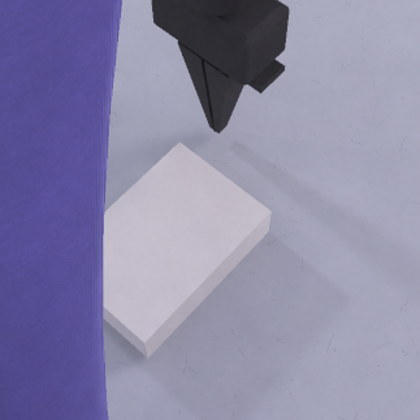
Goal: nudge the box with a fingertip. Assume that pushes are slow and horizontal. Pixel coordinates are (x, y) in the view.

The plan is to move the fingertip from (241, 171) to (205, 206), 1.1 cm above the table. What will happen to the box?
It slides along with almost no turn.
